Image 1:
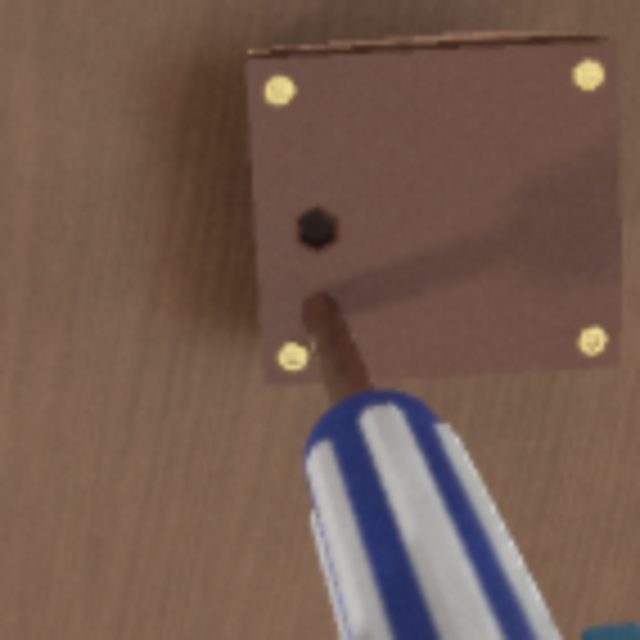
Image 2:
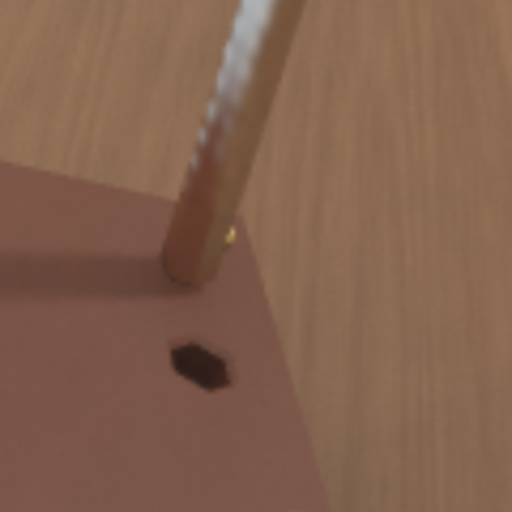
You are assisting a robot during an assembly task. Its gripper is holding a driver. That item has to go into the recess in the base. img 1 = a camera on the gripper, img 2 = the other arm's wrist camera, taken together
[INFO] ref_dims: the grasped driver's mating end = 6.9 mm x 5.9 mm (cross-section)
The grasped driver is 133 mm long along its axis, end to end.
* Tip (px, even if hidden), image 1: (319, 308)
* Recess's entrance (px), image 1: (317, 229)
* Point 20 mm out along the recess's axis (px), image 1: (317, 253)
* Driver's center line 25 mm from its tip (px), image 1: (341, 365)
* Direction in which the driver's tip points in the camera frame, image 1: [-0.02, -0.24, 0.97]
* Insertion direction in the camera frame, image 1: [0.12, -0.13, 0.99]
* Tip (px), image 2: (186, 271)
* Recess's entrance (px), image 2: (203, 362)
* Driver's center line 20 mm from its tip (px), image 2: (235, 118)
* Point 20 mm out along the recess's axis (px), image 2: (283, 220)
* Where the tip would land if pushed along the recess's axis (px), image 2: (183, 275)
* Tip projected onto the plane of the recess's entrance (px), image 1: (319, 307)

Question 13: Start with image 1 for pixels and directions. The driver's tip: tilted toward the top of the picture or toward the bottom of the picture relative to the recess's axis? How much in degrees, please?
7° up

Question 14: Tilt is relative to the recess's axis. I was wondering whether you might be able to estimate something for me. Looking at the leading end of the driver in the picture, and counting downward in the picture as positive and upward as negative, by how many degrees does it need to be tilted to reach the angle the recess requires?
+7°

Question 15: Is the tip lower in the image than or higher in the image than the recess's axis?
Lower

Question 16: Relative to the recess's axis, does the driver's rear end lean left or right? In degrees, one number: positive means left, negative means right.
-8

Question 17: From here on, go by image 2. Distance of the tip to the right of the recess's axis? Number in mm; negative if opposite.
-6

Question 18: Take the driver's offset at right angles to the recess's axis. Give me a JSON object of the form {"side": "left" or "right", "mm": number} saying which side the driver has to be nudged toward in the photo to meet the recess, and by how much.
{"side": "right", "mm": 6}
